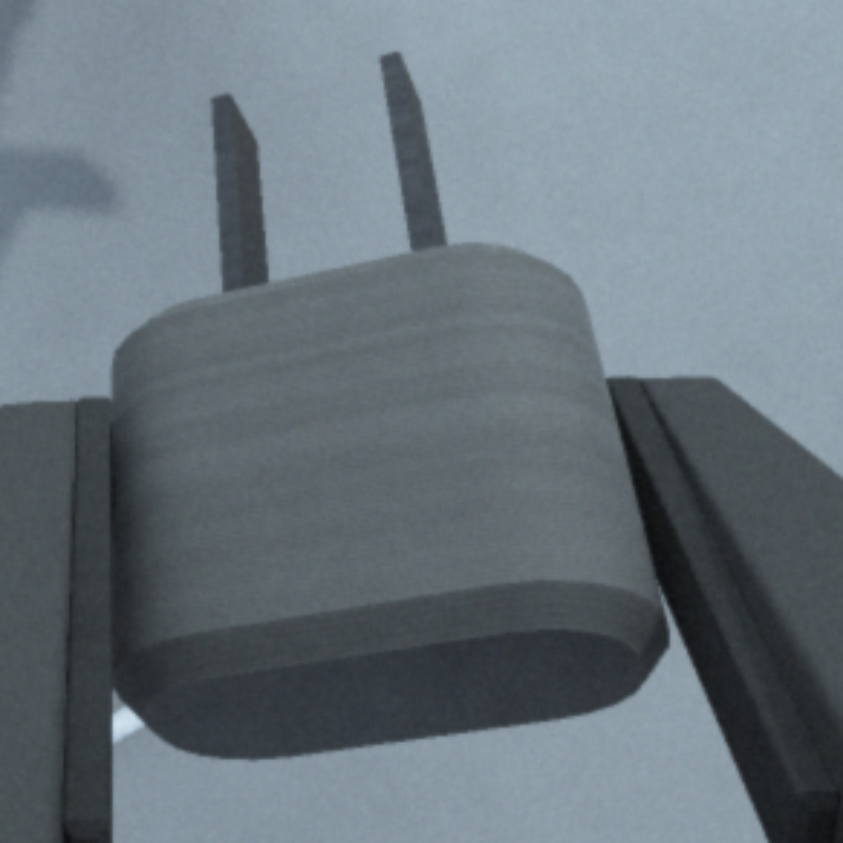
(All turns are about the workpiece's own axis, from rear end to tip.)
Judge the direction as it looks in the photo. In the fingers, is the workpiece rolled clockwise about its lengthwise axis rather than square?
No
